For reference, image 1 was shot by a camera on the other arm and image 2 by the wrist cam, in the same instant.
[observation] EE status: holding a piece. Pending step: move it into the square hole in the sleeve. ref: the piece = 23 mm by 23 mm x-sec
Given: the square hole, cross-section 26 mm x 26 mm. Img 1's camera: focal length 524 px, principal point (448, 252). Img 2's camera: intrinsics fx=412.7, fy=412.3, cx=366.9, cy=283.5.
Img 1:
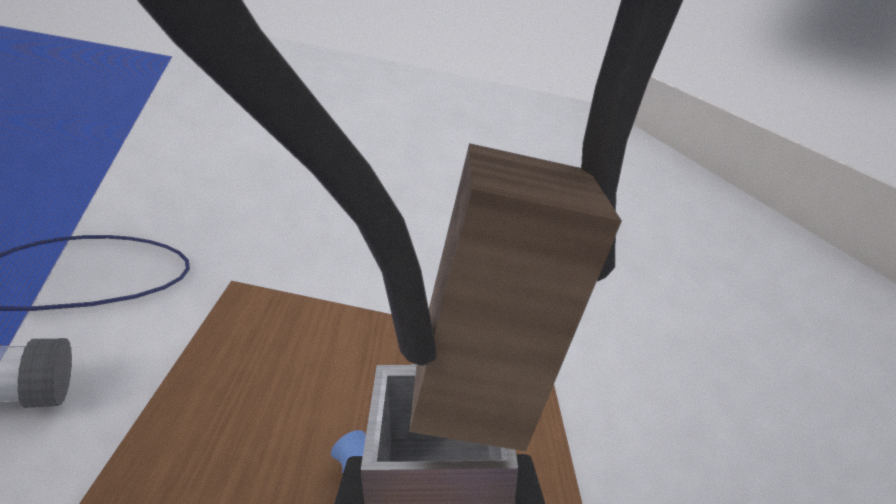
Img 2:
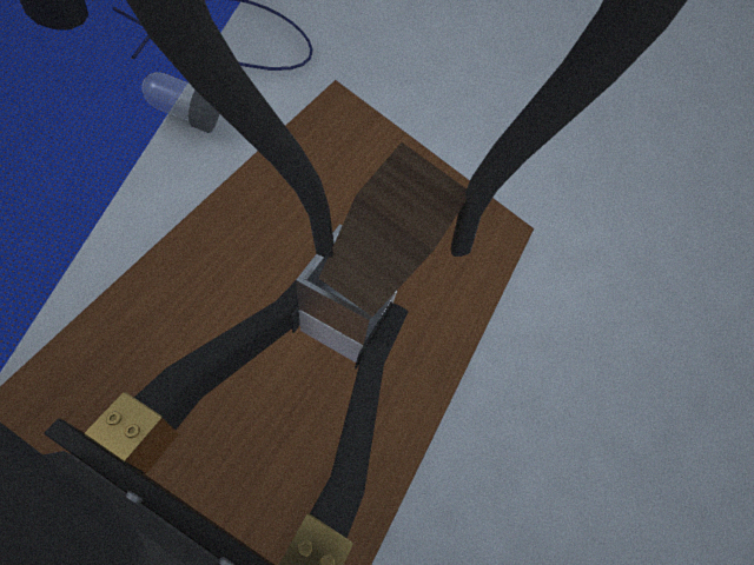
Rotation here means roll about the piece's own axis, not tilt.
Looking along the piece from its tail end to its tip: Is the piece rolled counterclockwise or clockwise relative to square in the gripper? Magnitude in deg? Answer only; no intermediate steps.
clockwise, 32 deg
